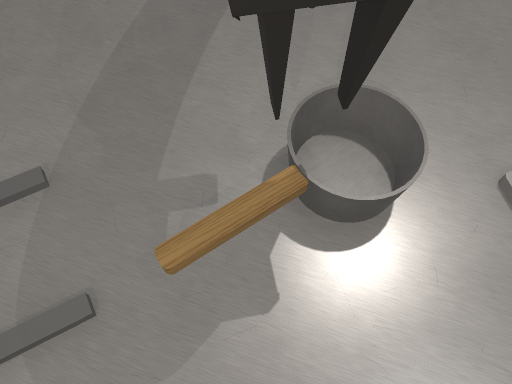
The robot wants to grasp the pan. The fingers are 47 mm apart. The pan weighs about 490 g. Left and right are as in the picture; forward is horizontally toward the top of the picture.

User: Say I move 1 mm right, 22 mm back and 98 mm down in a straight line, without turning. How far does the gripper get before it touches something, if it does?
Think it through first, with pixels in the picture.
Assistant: Path of the gripper's tip: (308, 107) to (297, 196)
Height above the table: 127 mm to 29 mm
After 71 mm, a finger hits the pan at (272, 185).
Answer: About 71 mm
